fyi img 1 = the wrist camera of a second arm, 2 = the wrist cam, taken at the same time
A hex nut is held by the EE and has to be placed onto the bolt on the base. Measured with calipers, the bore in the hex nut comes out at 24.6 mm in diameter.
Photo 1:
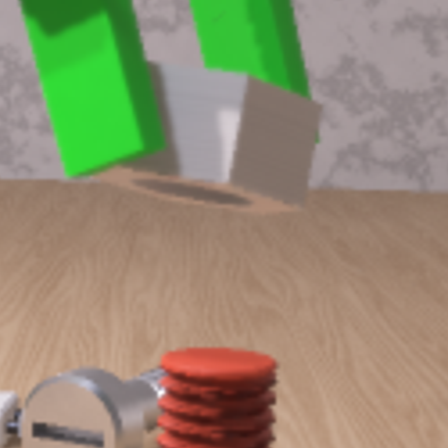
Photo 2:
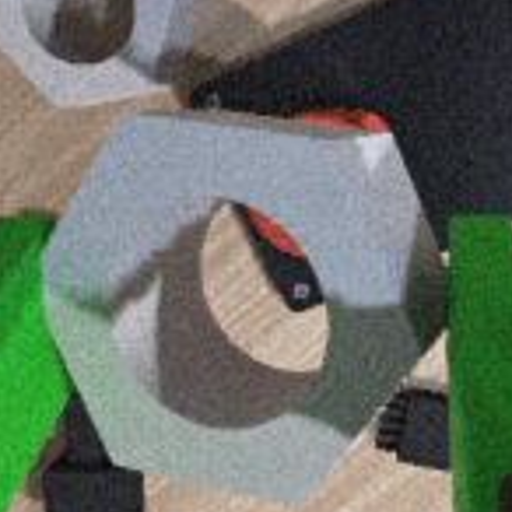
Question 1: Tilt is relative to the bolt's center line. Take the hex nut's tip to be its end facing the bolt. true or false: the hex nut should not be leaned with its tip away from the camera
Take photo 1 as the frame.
false
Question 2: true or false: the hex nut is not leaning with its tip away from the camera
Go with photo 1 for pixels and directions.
true
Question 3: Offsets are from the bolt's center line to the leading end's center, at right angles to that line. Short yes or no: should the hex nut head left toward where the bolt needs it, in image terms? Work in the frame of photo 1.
No
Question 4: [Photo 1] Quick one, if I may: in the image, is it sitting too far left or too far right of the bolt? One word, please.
left
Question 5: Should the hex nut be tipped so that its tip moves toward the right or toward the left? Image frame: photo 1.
Its tip should move toward the right.
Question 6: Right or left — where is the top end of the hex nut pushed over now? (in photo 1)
It is pushed over to the right.
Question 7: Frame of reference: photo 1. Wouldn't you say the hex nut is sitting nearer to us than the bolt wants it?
No
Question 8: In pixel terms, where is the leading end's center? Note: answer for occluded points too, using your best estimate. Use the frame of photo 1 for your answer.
(191, 192)
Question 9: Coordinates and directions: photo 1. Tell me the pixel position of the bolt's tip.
(219, 358)
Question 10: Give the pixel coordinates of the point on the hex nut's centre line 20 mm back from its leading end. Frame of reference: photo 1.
(210, 91)
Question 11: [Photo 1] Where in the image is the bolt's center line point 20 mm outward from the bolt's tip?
(223, 256)
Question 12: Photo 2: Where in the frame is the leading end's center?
(290, 277)
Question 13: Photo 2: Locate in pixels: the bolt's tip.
(314, 188)
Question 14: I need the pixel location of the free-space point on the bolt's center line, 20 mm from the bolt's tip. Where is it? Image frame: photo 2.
(297, 202)
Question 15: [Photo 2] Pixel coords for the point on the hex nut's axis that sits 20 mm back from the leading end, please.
(215, 315)
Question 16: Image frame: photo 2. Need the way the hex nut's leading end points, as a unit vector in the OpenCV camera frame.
[0.24, -0.23, 0.94]
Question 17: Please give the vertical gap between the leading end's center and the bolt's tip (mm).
31.9 mm
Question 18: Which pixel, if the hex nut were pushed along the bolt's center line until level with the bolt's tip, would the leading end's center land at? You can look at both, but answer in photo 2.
(319, 237)
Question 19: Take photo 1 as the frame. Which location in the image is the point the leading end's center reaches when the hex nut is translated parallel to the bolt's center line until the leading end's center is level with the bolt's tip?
(185, 352)
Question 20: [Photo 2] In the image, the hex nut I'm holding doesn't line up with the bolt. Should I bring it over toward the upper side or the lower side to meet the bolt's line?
upper
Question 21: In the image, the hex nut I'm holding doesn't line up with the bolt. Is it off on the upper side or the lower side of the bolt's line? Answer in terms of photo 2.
lower
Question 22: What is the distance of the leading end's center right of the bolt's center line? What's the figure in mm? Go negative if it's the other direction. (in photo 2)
0.6
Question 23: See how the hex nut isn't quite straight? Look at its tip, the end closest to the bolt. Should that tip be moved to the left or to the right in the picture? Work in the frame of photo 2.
Left
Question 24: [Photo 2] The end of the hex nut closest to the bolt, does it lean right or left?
It leans right.
